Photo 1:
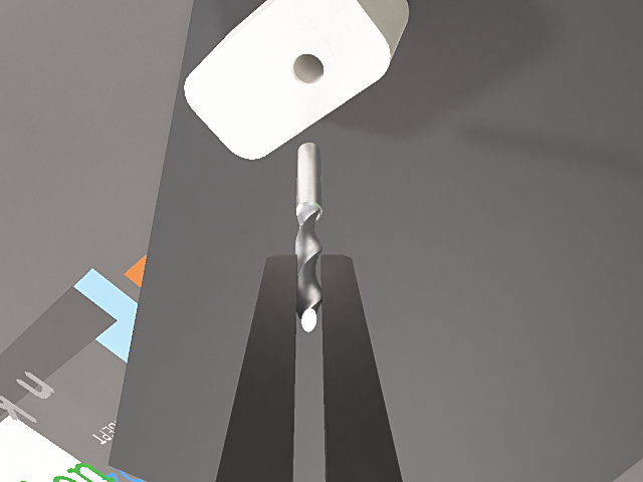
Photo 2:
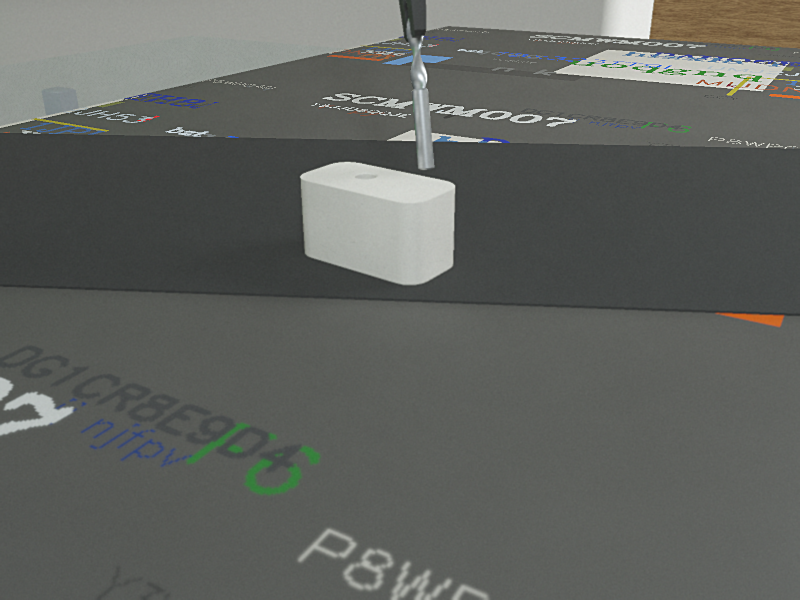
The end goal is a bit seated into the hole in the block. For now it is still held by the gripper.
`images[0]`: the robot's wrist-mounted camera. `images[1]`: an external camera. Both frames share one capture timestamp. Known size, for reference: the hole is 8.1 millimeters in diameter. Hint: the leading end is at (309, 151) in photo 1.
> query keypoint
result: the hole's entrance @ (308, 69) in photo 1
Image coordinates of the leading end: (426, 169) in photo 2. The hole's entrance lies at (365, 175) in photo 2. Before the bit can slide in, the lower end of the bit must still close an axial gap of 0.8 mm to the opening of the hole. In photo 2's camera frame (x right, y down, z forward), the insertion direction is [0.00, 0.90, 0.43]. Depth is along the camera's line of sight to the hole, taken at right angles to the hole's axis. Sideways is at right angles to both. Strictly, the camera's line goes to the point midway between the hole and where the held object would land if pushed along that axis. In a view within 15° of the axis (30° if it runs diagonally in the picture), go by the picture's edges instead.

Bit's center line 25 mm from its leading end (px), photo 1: (309, 202)
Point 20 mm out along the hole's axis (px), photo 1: (285, 105)
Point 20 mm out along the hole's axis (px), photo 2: (364, 122)
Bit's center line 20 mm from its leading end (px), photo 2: (421, 115)
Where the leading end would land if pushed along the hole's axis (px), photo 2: (426, 171)
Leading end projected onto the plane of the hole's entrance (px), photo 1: (310, 150)
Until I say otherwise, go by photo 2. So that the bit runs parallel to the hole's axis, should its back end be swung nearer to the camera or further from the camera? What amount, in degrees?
Nearer, 15 degrees
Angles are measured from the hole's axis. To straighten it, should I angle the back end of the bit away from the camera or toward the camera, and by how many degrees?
Toward the camera, 15 degrees
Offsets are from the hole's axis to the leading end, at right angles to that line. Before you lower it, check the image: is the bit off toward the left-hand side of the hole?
No
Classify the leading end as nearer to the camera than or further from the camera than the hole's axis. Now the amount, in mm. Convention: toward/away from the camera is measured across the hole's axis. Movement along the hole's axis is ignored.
Further, 5.2 mm
